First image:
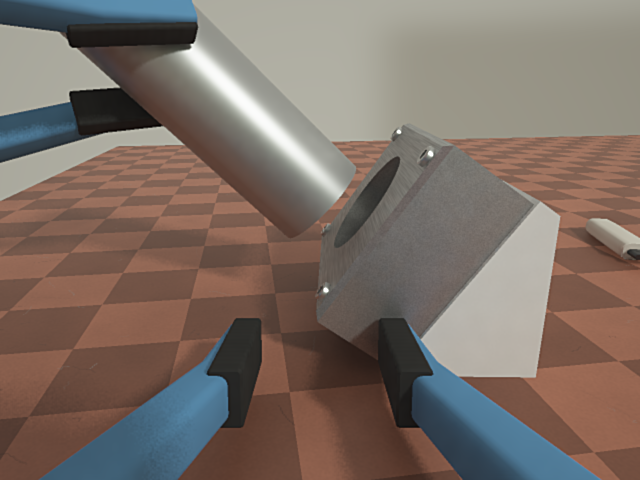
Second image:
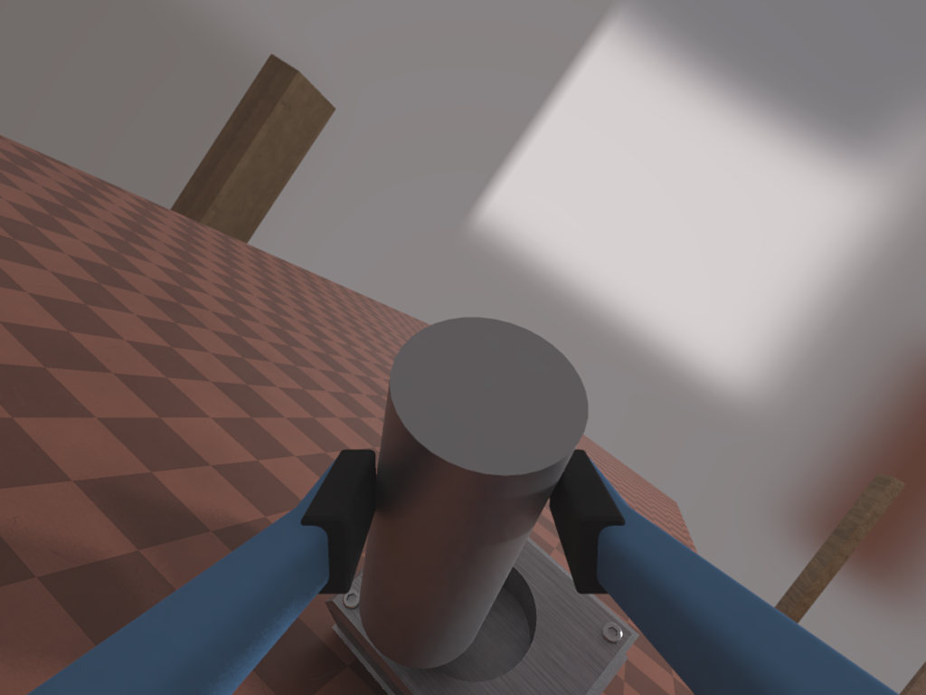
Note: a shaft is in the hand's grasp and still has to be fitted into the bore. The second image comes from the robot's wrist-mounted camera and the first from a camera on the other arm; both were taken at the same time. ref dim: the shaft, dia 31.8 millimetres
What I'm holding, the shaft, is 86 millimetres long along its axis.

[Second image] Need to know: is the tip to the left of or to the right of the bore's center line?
left
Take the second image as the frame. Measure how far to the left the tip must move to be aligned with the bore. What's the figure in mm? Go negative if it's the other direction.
-13.5
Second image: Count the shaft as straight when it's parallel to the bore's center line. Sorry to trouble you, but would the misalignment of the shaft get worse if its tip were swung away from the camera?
No
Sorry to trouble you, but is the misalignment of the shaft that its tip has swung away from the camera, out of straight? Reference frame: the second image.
No
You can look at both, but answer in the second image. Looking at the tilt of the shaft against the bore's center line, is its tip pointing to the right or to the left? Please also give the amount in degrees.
10 degrees left
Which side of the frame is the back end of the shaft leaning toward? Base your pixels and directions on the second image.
Right
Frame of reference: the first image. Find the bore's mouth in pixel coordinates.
(365, 202)
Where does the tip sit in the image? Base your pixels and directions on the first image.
(320, 201)
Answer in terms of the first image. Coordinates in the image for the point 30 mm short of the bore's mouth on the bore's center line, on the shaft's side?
(283, 144)
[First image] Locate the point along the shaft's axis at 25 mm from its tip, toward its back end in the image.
(263, 147)
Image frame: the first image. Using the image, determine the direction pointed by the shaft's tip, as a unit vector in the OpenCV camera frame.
[0.71, 0.65, 0.27]
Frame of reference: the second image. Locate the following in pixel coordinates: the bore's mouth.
(474, 612)
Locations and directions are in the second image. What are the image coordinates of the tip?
(422, 601)
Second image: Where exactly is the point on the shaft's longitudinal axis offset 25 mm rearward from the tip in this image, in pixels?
(435, 558)
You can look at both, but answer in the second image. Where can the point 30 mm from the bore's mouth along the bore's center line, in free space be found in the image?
(476, 572)
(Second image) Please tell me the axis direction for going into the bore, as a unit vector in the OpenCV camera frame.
[0.00, 0.64, 0.77]
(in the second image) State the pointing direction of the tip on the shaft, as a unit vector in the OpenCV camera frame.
[-0.17, 0.68, 0.71]
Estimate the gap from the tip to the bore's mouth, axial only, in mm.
10.3
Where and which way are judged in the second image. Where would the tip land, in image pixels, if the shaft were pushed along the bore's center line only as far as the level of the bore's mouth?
(423, 613)
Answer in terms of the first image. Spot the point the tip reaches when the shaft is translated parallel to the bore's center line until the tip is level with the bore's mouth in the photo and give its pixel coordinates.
(346, 218)
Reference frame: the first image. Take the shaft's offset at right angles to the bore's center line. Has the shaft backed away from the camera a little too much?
Yes
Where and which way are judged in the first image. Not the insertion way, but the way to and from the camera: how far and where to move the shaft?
11.0 mm closer to the camera
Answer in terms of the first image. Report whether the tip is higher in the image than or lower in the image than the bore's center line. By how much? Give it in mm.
7.8 mm lower
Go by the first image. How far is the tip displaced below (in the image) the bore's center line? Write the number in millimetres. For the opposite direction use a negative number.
+7.8
